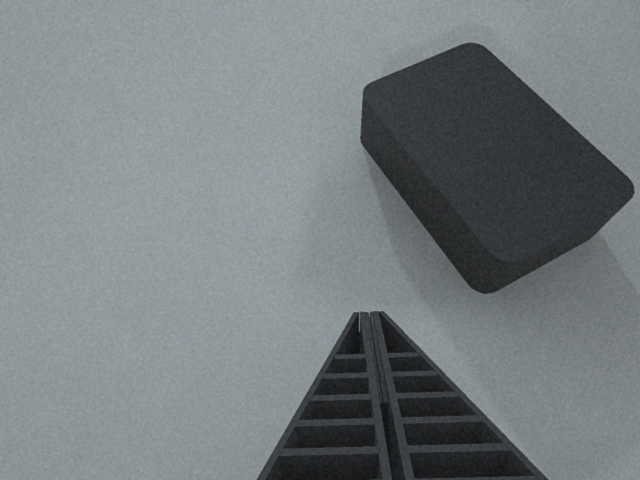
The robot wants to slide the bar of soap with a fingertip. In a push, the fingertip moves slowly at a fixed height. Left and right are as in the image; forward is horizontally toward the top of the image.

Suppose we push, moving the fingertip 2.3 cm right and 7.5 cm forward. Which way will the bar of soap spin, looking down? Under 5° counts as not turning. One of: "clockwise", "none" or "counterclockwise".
clockwise

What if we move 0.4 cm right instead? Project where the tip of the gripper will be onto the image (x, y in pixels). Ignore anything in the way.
(383, 335)

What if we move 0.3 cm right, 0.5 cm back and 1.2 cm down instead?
(378, 361)

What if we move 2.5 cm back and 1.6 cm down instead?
(370, 432)
